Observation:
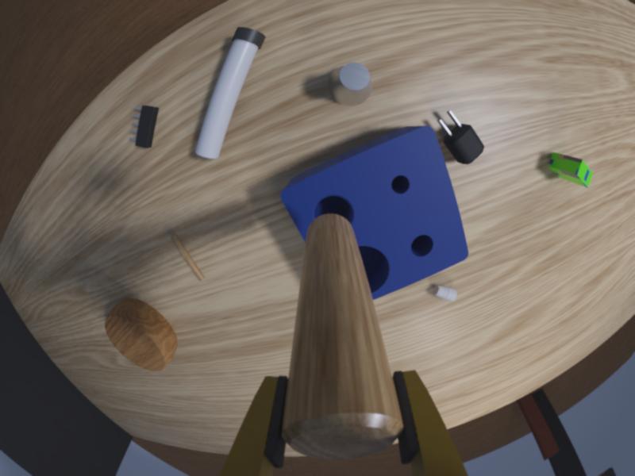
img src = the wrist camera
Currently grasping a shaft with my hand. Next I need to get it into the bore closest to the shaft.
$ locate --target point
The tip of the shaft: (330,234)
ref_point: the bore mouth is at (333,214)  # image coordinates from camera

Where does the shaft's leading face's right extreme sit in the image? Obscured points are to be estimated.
(349,233)

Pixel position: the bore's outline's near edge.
(332,196)

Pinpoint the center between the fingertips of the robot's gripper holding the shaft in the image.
(340,384)

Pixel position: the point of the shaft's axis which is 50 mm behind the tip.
(333,284)

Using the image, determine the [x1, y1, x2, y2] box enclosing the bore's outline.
[314, 196, 352, 232]

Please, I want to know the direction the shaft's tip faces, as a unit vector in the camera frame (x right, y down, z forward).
[0.01, -0.41, 0.91]

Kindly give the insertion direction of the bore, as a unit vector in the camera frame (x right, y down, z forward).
[0.03, -0.40, 0.92]

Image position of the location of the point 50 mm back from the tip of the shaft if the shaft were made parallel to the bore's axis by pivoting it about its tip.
(331,283)

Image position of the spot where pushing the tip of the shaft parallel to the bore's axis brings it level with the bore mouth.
(329,213)

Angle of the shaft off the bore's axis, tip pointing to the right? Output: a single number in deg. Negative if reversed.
-1

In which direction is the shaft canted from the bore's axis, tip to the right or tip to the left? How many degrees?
Left, 1°

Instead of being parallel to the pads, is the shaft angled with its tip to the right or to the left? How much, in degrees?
Left, 1°

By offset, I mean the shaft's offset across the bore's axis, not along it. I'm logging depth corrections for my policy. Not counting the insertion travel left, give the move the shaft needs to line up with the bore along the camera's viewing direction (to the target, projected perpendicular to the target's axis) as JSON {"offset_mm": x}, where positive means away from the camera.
{"offset_mm": 1}

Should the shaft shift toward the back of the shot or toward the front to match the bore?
Toward the back

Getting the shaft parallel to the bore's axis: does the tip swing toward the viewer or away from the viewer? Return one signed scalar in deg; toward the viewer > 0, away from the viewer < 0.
-1

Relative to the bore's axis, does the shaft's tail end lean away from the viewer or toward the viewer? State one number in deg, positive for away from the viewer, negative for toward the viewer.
1
